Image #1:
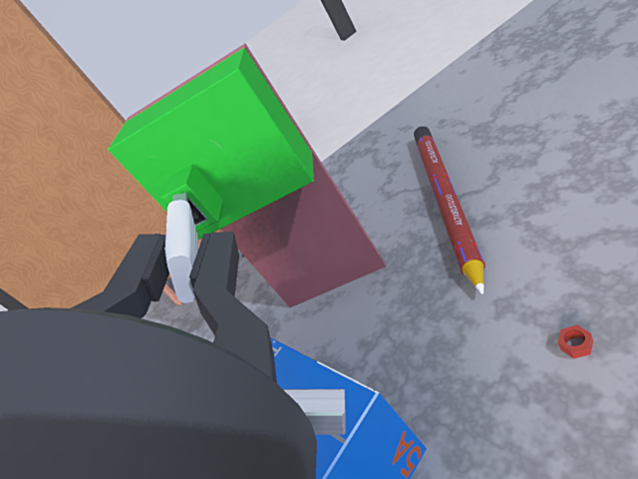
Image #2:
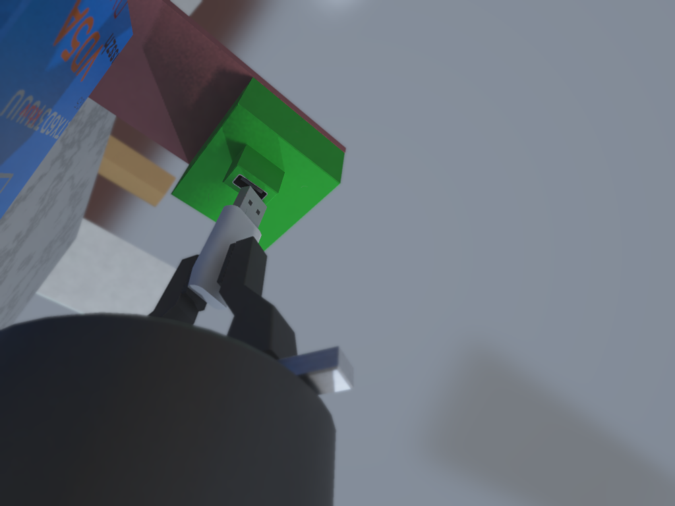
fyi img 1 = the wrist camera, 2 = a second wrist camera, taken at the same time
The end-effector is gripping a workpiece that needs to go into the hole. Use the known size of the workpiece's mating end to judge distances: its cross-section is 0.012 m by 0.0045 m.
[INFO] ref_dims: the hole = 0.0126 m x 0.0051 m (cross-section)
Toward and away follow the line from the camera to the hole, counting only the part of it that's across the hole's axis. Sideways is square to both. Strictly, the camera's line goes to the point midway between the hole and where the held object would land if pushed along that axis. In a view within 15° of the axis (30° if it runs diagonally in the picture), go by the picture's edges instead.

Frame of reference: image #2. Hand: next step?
Swing the workpiece's back end 3 deg right and 13 deg toward the camera, pivoting on its tip. Twist it 26 deg counterclockwise, as seen from its back end. Move the workpiece 2.8 mm left and 0.8 mm toward the camera. Then guide it straight in.
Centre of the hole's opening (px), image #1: (190, 209)
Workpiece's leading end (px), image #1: (183, 208)
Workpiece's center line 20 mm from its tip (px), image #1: (183, 236)
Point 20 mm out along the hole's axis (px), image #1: (179, 244)
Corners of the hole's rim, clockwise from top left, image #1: (173, 200), (184, 194), (206, 219), (195, 224)
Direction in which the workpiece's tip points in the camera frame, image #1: [-0.24, -0.49, 0.84]
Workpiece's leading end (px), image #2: (254, 197)
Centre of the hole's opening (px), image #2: (250, 188)
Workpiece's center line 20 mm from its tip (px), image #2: (235, 238)
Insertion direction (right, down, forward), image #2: [0.09, -0.70, 0.71]
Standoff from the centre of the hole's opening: 3.0 mm
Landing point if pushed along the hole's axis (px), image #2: (256, 192)
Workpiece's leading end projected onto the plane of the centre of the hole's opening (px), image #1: (185, 204)
